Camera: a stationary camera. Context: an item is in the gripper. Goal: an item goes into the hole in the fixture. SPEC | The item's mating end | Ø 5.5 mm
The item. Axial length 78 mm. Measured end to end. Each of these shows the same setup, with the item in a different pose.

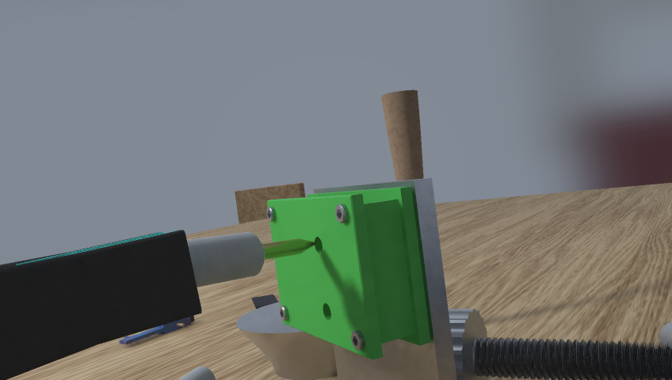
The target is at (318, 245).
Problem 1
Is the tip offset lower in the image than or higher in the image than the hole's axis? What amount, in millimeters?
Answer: 0.9 mm higher
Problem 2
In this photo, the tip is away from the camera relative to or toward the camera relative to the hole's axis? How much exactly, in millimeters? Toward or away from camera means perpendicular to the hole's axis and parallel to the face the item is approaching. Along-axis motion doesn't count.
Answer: 1.6 mm away
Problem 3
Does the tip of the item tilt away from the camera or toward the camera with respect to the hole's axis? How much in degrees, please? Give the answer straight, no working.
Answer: 18 deg away

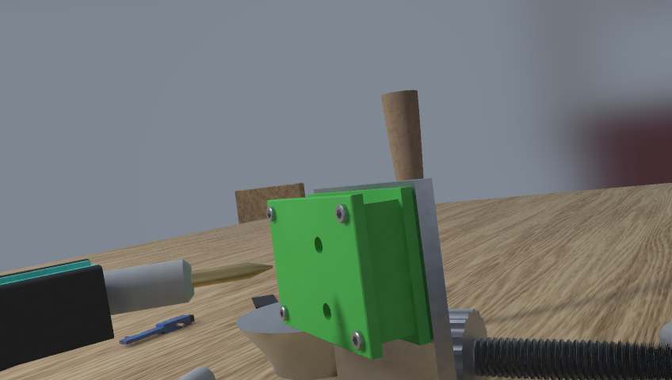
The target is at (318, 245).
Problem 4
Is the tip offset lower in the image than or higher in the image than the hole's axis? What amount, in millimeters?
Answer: 4.2 mm lower
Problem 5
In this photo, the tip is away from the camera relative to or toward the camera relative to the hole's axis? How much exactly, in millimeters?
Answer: 0.1 mm toward
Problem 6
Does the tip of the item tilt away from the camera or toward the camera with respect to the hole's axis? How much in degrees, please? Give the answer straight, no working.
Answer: 17 deg toward

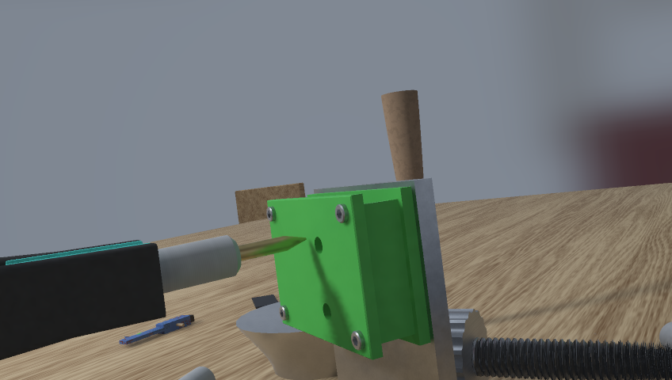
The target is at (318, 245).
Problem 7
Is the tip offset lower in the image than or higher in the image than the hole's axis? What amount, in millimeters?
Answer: 3.1 mm higher
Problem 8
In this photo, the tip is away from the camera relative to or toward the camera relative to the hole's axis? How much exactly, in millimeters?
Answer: 7.2 mm away

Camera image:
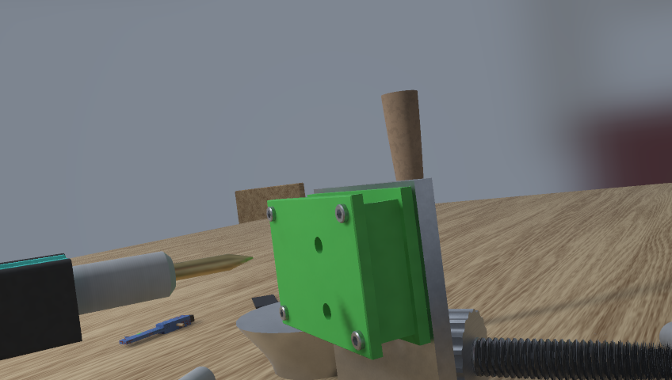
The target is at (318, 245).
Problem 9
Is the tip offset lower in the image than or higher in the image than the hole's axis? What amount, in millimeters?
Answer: 0.0 mm
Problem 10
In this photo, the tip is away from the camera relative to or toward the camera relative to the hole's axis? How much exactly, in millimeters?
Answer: 0.0 mm
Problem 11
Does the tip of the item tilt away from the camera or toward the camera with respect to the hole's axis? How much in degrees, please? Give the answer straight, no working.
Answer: 0 deg

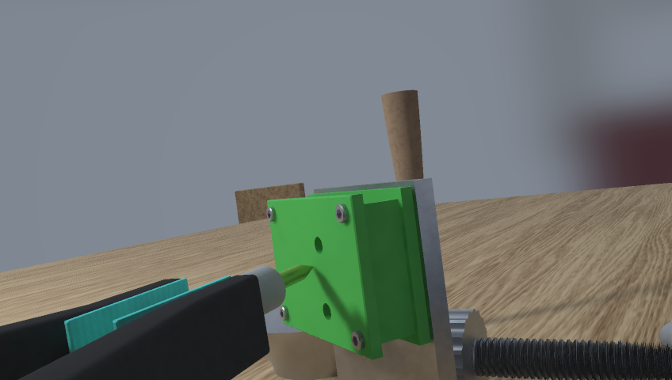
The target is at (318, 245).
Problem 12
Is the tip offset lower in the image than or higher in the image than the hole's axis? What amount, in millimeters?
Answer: 7.0 mm lower
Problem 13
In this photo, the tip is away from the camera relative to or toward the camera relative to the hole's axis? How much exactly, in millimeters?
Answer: 7.8 mm away
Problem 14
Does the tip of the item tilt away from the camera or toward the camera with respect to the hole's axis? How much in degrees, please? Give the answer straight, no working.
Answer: 33 deg away

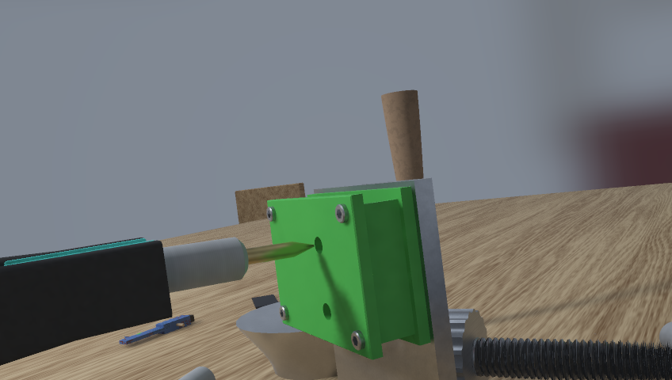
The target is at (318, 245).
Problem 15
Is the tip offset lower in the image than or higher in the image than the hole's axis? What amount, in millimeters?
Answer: 0.2 mm higher
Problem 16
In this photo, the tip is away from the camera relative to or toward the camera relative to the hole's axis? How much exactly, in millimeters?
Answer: 2.1 mm away
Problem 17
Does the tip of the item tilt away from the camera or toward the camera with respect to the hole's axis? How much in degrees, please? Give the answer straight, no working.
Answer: 2 deg away

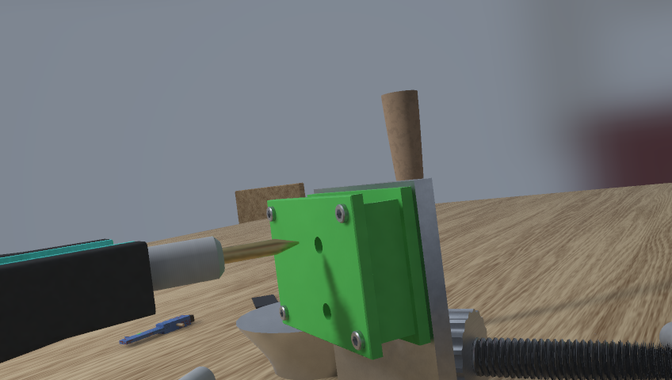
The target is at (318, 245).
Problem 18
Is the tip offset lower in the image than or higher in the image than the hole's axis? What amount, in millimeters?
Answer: 2.2 mm higher
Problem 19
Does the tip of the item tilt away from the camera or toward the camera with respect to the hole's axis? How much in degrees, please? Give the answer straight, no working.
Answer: 9 deg toward

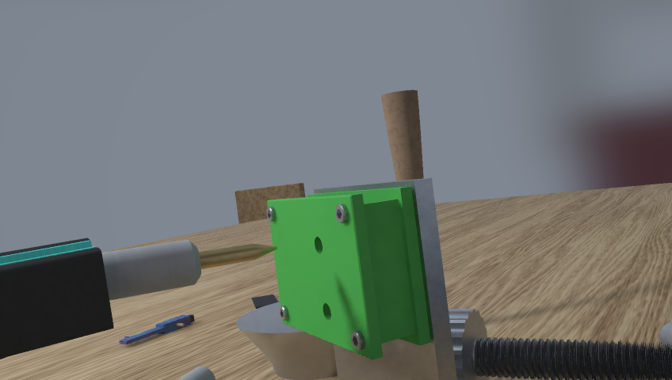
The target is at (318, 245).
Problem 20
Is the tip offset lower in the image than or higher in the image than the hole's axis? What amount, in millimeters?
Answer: 1.7 mm higher
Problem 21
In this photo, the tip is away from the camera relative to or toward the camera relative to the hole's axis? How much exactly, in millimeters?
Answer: 3.6 mm toward
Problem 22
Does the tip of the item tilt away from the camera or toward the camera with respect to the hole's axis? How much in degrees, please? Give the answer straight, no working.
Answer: 2 deg toward
